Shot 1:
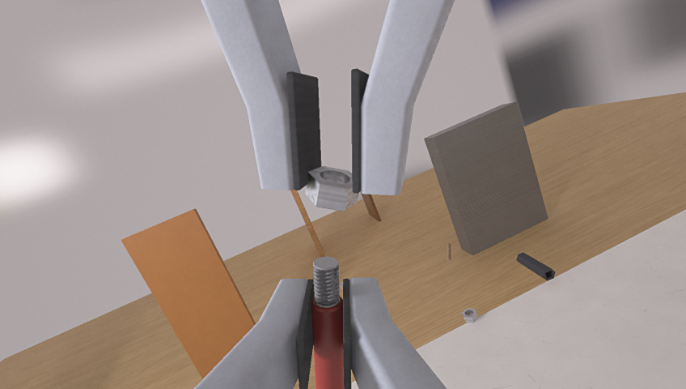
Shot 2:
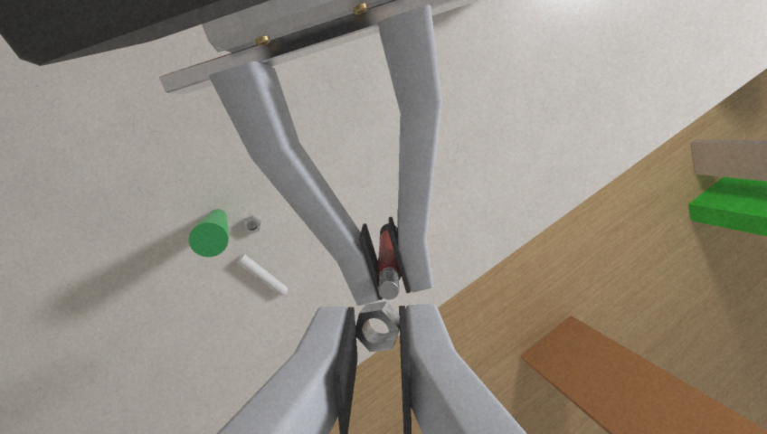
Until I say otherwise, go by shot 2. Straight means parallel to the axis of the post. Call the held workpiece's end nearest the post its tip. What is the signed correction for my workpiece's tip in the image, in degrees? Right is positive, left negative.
-14°

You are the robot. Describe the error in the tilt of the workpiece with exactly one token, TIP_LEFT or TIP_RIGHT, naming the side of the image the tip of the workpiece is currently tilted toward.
TIP_RIGHT

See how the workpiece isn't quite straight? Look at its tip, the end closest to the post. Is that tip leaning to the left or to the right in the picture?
Right

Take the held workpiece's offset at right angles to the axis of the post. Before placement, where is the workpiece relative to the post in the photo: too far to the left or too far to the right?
It's too far to the left.

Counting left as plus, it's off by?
2.3 mm

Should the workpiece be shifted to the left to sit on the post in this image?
No

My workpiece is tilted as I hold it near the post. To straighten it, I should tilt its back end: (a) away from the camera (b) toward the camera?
a
